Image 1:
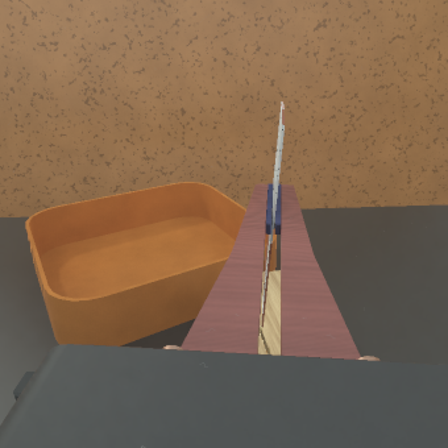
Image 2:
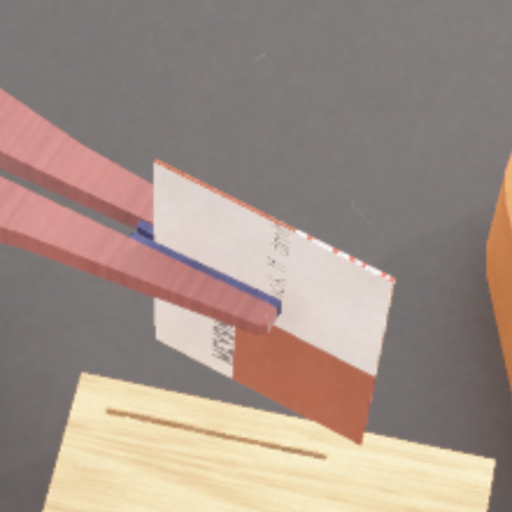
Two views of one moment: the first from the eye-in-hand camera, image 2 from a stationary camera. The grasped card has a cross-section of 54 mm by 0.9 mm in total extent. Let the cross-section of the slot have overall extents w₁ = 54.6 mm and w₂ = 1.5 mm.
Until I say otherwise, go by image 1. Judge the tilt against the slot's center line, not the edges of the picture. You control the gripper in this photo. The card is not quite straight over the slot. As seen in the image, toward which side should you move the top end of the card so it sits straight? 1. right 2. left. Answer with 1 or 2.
2
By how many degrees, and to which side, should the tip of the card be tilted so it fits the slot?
4° to the right
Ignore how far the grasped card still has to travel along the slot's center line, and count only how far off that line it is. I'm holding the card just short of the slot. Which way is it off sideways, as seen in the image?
Left.
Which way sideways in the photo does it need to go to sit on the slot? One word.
right
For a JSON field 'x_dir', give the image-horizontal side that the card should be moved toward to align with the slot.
right
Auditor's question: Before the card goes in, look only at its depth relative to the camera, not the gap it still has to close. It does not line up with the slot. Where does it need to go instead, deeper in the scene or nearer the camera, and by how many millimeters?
Nearer the camera, 8.8 mm
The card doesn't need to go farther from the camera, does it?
No, it doesn't.
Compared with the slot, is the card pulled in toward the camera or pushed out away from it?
Pushed out
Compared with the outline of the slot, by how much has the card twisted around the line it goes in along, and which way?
Clockwise, 17°.
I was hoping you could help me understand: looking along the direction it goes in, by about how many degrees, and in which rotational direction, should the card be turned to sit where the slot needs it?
17° counterclockwise
